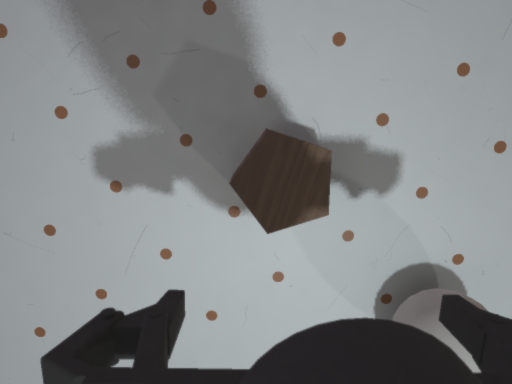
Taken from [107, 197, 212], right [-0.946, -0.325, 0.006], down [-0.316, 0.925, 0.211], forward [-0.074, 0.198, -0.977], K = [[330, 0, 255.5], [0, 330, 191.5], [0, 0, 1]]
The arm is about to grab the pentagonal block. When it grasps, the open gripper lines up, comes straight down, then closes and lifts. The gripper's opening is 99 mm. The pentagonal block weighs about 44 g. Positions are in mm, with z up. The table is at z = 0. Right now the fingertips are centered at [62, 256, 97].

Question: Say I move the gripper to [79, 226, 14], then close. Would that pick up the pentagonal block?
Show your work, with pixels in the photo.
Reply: Open fingertips: [200, 179] and [362, 182]
Their height above the table: 14 mm
Way in: clear.
The fingers overlap it by 17 mm from their tips.
Width at the pads: 55 mm
Once gripped, the pads press on it head-on.
Weight: about 44 g
Center of mass: [282, 178], 3 mm horizontally from the middle of where it's gripped
The pads can hold that.
Answer: Yes

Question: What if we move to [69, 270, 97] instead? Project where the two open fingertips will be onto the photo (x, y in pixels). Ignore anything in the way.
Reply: [159, 328] and [410, 332]

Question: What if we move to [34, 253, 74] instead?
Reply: [257, 289] and [473, 293]
